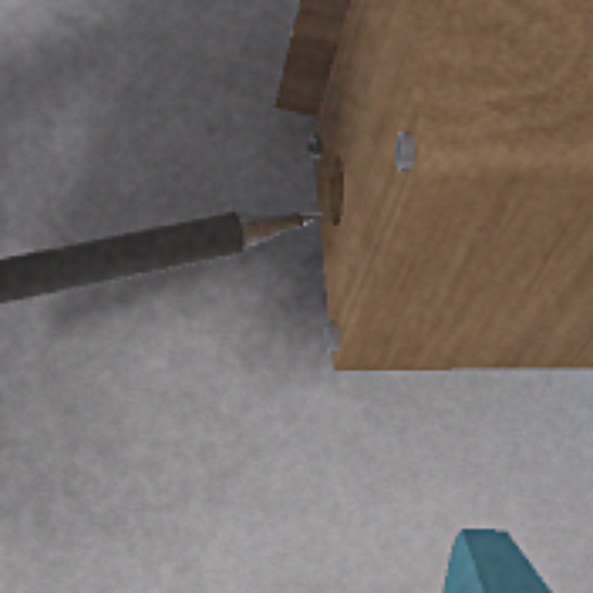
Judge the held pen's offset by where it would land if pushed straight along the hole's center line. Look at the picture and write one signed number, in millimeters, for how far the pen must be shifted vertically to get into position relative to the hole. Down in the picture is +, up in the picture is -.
-4.1 mm

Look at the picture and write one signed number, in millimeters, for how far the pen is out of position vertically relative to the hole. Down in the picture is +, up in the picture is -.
+4.1 mm

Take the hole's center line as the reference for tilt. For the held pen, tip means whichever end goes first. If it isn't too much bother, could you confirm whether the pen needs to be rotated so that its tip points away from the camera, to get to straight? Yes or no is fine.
No

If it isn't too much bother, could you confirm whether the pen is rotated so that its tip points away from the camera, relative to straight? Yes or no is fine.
Yes

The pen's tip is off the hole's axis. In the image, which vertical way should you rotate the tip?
Down

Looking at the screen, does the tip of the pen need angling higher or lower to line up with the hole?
Lower
